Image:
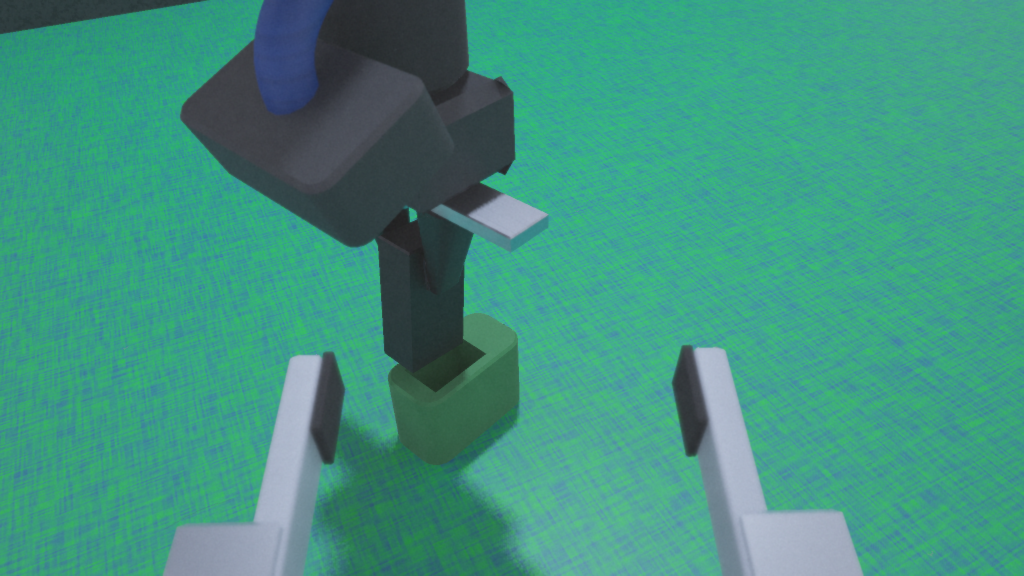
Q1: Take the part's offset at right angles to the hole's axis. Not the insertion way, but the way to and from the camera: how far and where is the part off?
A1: 2.8 mm too far from the camera

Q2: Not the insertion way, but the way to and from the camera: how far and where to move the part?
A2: 2.8 mm closer to the camera

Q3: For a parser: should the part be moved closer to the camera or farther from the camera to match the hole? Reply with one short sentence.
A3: It should be moved closer to the camera.

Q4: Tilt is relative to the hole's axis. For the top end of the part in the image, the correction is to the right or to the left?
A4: left

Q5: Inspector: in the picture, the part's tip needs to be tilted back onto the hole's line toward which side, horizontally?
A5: Right

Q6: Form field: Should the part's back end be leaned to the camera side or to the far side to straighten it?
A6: The back end should be leaned 4° to the camera side.

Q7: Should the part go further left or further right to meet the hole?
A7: right

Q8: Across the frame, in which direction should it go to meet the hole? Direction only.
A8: right

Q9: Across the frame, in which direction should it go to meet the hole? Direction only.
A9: right
